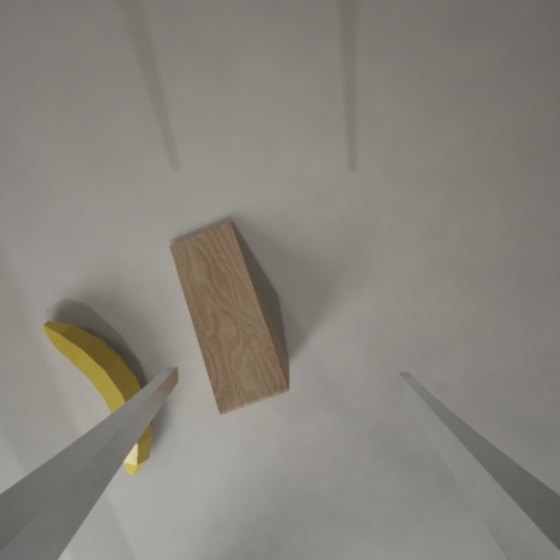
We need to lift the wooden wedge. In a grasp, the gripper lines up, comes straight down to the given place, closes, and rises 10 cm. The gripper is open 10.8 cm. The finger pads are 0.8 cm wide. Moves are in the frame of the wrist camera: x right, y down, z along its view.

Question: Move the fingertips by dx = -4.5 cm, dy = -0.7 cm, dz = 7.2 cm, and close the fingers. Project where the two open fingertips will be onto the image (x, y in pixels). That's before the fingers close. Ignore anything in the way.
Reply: (148, 334) and (296, 337)

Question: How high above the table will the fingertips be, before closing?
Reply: 1.5 cm

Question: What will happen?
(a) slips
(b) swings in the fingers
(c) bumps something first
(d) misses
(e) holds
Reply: e

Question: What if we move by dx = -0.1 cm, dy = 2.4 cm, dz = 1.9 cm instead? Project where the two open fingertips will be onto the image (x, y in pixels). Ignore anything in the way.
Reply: (188, 405) and (382, 410)

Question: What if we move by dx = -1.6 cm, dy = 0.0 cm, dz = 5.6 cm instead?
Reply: (181, 348) and (340, 351)
